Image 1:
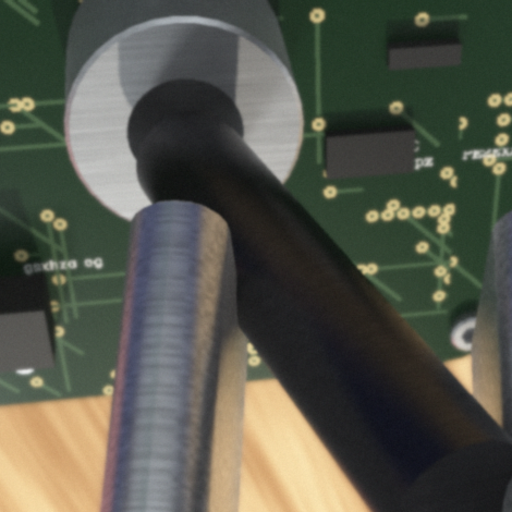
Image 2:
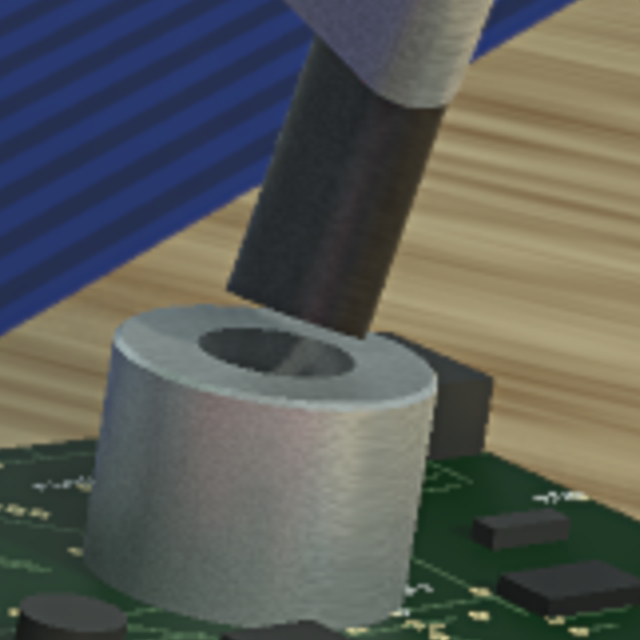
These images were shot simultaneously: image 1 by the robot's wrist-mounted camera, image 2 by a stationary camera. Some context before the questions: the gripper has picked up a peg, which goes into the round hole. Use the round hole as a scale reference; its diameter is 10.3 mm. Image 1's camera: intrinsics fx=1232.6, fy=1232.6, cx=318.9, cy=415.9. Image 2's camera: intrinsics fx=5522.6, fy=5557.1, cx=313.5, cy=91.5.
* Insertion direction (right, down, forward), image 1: [-0.14, -0.65, 0.75]
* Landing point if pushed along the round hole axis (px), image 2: [288, 358]
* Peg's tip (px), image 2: [295, 315]

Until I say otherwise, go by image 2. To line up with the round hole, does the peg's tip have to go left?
Yes

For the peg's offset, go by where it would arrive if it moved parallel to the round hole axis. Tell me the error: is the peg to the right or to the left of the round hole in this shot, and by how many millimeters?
To the right, 0.8 millimeters

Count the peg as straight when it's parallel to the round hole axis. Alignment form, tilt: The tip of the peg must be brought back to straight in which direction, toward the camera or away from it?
The tip must be brought back 13° away from the camera.
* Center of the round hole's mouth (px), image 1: [185, 133]
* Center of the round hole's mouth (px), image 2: [276, 352]
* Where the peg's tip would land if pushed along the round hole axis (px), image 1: [186, 145]

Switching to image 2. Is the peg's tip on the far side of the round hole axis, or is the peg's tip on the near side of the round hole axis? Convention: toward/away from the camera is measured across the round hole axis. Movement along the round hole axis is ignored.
Near side

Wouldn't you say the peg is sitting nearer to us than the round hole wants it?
Yes
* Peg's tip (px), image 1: [188, 161]
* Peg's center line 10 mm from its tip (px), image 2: [347, 165]
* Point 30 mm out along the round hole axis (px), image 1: [211, 337]
